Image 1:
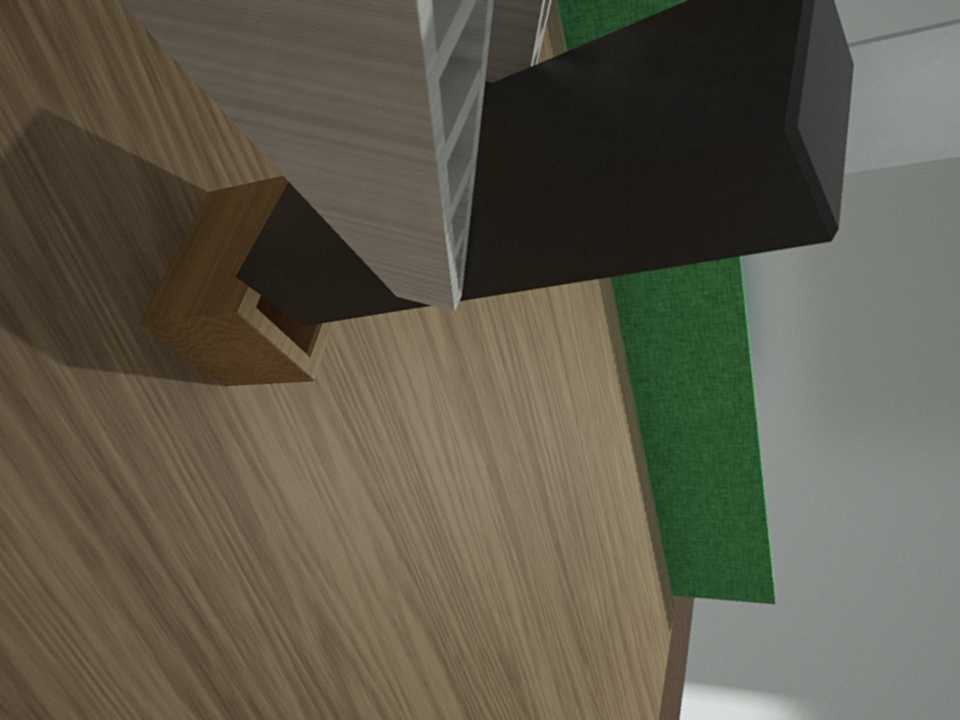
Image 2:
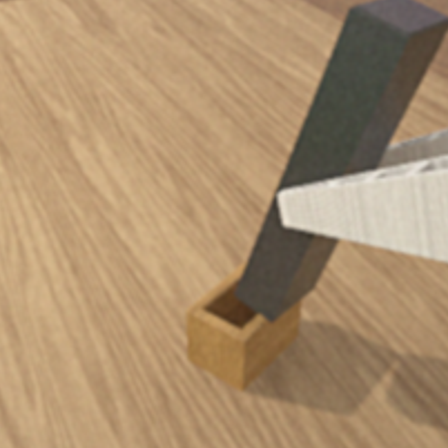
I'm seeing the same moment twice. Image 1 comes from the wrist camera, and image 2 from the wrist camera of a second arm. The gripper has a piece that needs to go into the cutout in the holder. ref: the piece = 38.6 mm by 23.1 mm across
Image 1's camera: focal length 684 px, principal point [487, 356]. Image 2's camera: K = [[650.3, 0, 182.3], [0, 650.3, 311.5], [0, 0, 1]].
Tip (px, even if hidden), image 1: [298, 246]
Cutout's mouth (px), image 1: [306, 277]
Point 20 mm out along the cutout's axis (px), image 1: [361, 269]
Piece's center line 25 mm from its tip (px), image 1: [355, 229]
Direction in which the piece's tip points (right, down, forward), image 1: [-0.76, 0.07, 0.65]
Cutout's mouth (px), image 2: [245, 297]
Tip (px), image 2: [274, 293]
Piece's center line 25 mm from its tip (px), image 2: [292, 255]
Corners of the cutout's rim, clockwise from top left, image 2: [202, 308], [249, 269], [287, 287], [241, 328]
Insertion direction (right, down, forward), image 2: [0.03, 0.74, 0.67]
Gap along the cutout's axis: 9.0 mm
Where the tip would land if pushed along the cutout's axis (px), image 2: [273, 307]
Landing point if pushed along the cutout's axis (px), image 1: [272, 250]
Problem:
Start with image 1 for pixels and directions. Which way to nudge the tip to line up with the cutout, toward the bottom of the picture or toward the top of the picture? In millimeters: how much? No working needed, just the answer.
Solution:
9.1 mm down
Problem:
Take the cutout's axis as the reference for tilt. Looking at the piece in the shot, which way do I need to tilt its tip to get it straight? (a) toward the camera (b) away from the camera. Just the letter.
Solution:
a
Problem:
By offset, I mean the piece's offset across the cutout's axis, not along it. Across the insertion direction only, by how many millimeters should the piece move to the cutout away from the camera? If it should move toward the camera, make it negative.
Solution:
+12.3 mm
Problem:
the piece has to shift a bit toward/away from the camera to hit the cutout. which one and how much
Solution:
away, 12.3 mm
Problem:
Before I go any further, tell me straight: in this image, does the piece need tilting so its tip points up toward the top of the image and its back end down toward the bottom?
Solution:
Yes
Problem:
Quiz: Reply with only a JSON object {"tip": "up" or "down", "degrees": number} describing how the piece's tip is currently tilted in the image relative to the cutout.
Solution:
{"tip": "down", "degrees": 4}
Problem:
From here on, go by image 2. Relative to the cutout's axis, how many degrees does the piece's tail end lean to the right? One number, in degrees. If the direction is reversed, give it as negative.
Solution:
+16
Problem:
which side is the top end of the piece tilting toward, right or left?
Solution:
right
